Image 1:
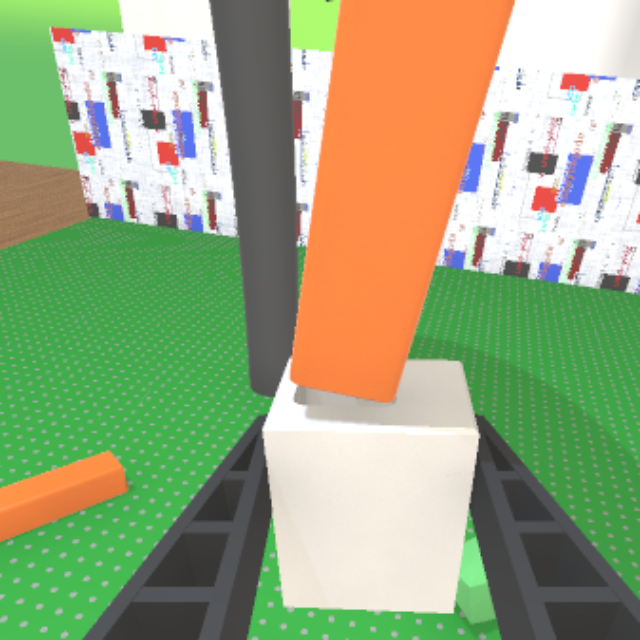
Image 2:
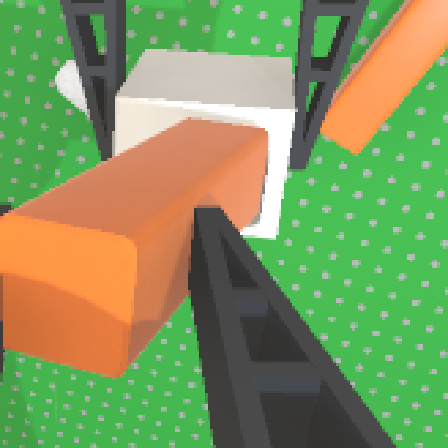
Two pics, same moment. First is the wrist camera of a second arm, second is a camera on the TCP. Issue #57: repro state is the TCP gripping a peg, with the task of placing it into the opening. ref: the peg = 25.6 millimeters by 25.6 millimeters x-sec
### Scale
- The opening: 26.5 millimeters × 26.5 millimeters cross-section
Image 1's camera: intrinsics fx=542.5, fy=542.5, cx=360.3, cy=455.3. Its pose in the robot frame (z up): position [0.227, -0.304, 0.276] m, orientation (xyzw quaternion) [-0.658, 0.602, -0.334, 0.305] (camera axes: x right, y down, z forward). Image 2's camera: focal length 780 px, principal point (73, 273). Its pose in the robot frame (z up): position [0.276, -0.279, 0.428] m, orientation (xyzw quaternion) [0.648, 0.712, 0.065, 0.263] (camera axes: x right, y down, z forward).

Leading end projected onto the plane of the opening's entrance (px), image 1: (346, 396)
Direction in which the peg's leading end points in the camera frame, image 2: [0.41, -0.32, 0.85]
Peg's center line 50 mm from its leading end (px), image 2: (165, 211)
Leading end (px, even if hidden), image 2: (220, 166)
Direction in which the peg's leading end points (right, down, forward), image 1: [-0.20, 0.72, 0.66]
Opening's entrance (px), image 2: (220, 183)
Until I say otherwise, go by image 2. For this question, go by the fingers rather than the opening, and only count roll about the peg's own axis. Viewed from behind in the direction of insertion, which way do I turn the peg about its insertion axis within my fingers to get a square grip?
Anticlockwise
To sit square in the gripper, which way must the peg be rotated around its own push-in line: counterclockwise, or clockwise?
It must be rotated counterclockwise, by 3 degrees.
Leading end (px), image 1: (345, 367)
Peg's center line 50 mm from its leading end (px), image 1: (393, 148)
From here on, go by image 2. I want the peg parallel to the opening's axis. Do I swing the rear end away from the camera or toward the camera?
Away
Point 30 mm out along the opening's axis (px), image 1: (345, 270)
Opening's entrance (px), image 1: (346, 382)
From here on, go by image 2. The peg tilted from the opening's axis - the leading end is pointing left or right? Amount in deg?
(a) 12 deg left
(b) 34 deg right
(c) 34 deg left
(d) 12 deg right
d
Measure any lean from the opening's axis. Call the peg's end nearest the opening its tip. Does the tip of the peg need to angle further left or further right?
Further left
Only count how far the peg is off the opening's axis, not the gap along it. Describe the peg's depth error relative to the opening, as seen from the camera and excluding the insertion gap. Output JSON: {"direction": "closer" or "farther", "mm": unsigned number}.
{"direction": "closer", "mm": 8}
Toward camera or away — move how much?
8 mm away from the camera.
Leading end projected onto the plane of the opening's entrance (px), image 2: (221, 156)
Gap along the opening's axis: 8 mm
